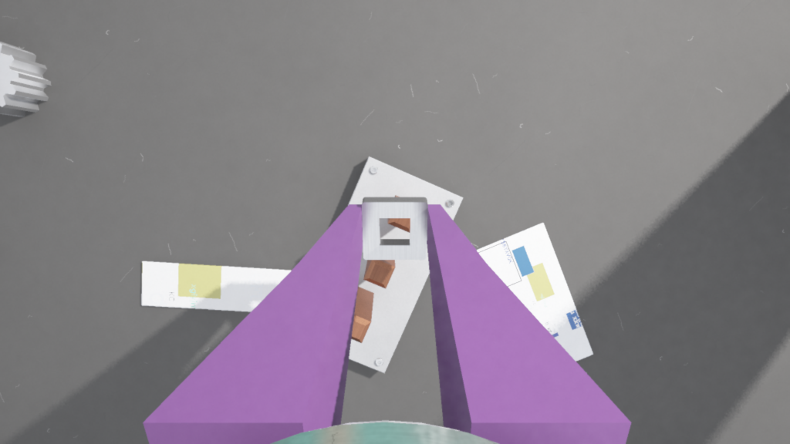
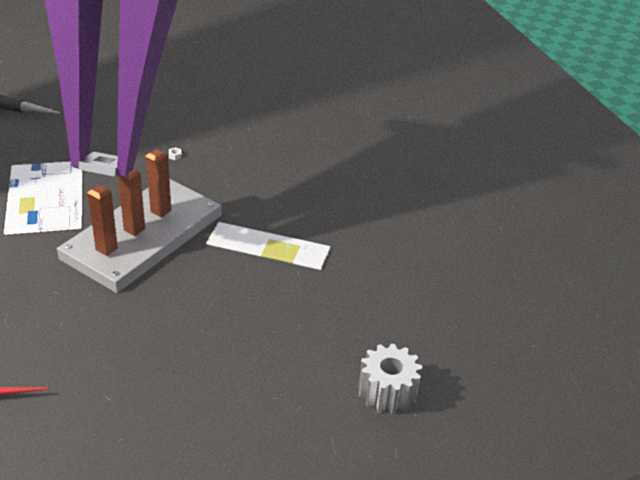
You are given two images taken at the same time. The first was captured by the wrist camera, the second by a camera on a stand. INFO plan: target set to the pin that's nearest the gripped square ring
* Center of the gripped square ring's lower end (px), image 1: (394, 225)
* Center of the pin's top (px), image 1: (404, 217)
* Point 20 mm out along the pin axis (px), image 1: (406, 222)
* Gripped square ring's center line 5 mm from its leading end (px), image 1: (394, 231)
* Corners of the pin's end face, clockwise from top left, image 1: (400, 207), (414, 213), (408, 227), (393, 221)
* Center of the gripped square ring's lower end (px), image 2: (103, 168)
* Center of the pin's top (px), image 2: (99, 189)
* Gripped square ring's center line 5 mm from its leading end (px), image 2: (104, 160)
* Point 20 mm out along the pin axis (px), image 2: (96, 164)
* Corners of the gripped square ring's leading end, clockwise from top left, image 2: (77, 169), (93, 159), (129, 166), (115, 176)
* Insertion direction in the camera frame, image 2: [-0.05, 0.77, 0.64]
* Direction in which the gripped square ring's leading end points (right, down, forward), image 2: [-0.14, 0.93, 0.35]
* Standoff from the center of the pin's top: 17 mm
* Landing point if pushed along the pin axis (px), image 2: (106, 189)
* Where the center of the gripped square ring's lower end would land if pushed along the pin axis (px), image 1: (394, 220)

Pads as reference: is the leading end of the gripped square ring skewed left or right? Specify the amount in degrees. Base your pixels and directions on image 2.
Unclear from this view: somewhere between 6.0 deg left and 22.0 deg right. I'd look again from closer, or from another side.

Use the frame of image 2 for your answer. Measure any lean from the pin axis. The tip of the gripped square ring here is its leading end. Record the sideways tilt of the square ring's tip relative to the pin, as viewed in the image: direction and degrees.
Left, 9.4°

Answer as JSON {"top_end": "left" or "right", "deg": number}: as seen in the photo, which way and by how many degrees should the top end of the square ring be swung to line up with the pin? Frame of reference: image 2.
{"top_end": "left", "deg": 9.4}

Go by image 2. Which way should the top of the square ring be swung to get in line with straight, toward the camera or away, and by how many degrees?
Toward the camera, 17.0°

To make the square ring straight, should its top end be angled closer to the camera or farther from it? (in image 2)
It should be angled closer to the camera.

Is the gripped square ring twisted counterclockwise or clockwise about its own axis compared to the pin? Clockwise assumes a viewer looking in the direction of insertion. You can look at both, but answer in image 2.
Counterclockwise

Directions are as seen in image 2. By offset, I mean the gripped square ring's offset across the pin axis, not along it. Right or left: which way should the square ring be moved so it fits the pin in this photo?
left

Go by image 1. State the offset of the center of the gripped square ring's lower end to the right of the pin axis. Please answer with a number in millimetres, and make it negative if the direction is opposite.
-4

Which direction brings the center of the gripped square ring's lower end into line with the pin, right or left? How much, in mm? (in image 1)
Right, 4 mm
